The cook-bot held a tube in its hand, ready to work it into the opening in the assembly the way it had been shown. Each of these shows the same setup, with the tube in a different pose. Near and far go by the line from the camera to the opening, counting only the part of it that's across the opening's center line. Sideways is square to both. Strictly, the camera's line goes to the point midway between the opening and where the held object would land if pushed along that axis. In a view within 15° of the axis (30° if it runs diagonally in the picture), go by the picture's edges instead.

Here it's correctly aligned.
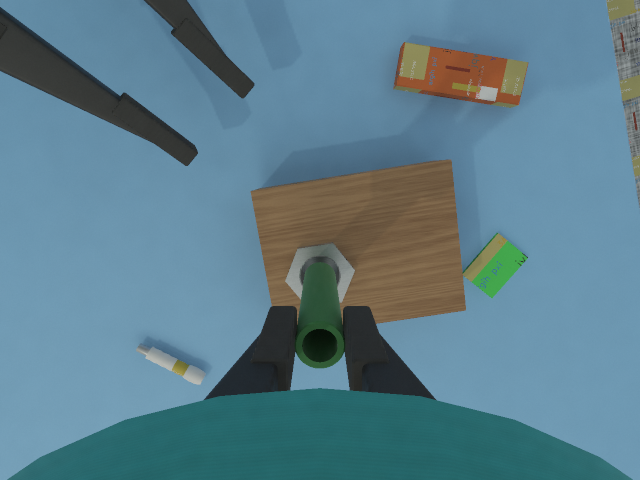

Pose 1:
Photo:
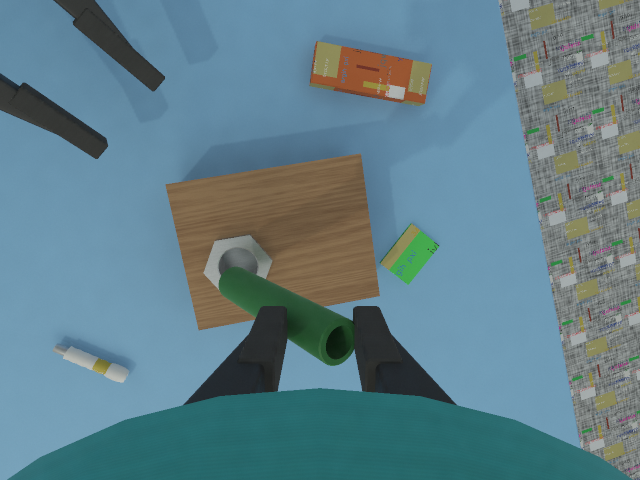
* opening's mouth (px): [238, 267]

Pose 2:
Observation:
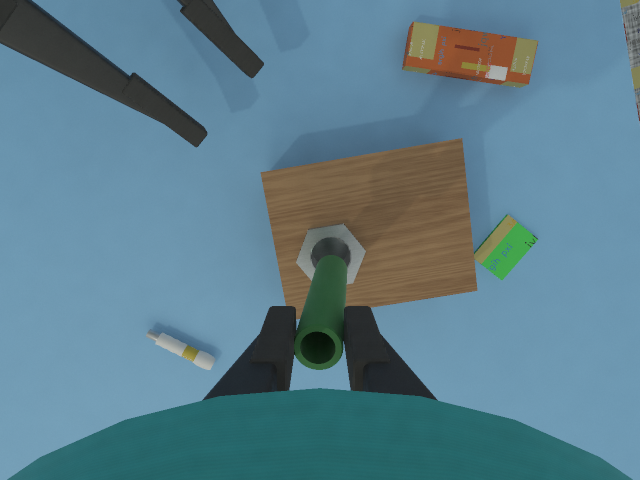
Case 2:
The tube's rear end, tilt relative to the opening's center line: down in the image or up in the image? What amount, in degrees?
3.1 degrees down
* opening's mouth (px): [330, 256]

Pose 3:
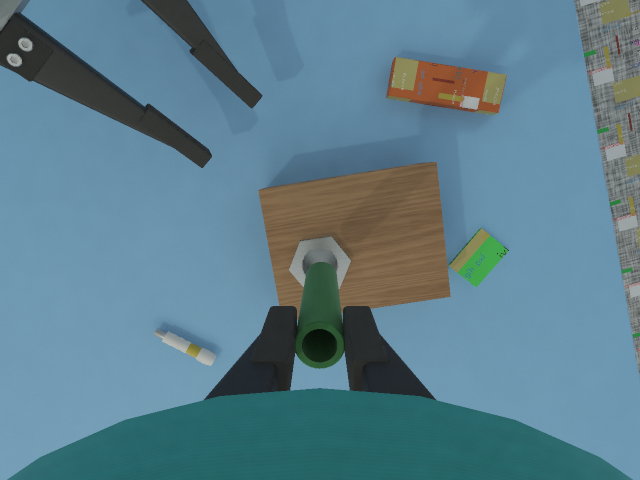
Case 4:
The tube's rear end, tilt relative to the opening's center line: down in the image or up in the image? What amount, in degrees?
0.1 degrees down
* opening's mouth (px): [319, 265]

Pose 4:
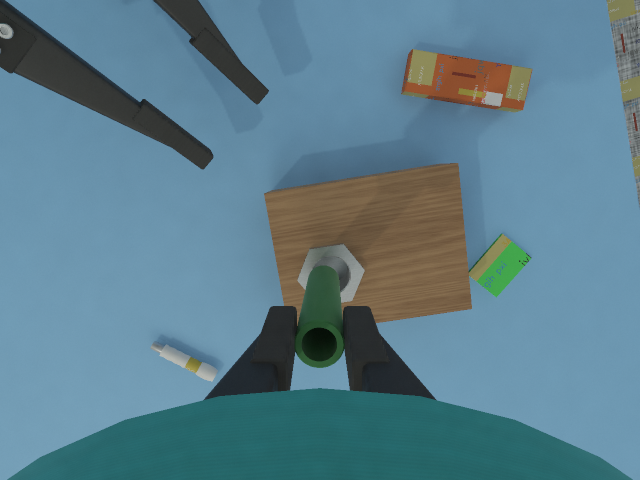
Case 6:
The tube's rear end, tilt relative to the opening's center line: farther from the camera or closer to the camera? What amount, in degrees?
1.6 degrees closer
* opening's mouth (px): [330, 275]

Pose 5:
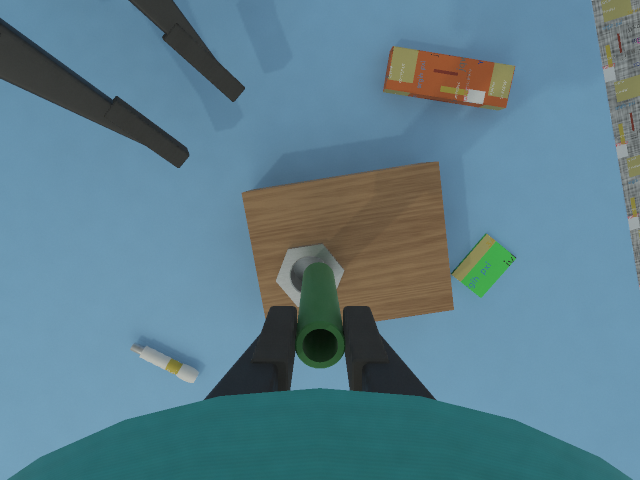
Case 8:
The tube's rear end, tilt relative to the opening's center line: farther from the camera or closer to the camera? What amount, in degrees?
0.0 degrees
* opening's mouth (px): [309, 275]

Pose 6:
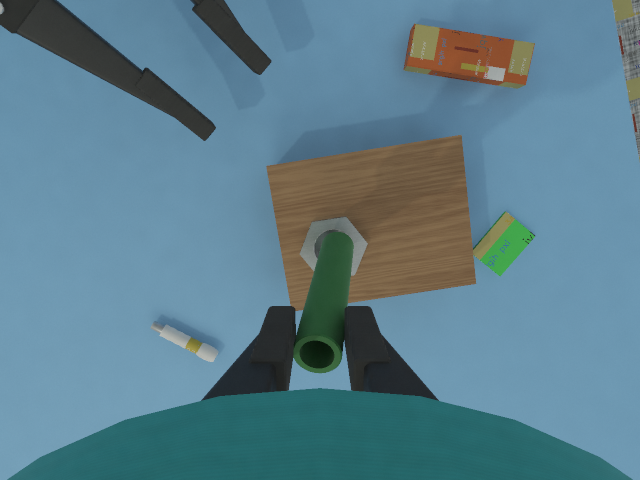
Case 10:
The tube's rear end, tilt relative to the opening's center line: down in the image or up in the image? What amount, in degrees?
15.5 degrees down
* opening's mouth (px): [333, 248]

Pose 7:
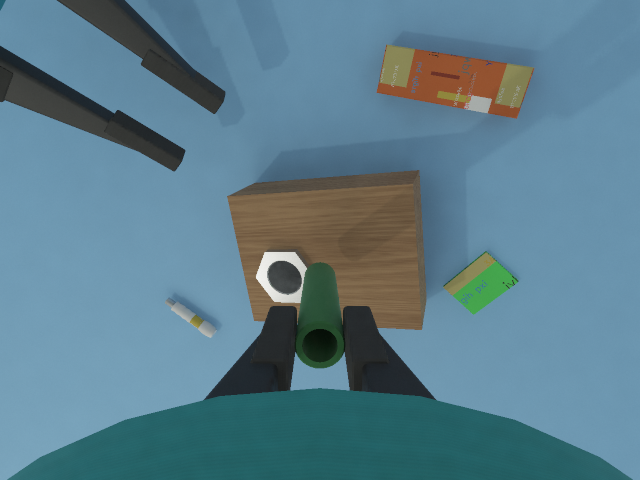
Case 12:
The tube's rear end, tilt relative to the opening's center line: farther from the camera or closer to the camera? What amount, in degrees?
20.0 degrees closer
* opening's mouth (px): [284, 277]
